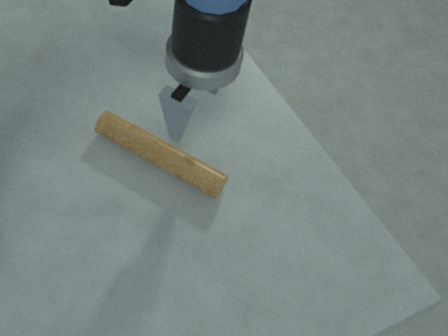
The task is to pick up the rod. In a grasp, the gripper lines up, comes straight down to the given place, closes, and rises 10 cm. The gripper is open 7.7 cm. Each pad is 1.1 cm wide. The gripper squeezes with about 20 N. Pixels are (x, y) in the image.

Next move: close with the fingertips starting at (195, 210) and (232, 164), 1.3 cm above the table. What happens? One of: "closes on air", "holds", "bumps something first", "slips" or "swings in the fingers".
holds
